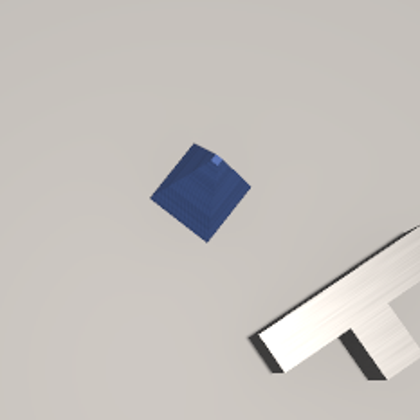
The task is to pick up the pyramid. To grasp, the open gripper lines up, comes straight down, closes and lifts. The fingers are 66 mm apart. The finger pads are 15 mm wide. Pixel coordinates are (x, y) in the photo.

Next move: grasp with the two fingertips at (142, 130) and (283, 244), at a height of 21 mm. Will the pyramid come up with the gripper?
Yes
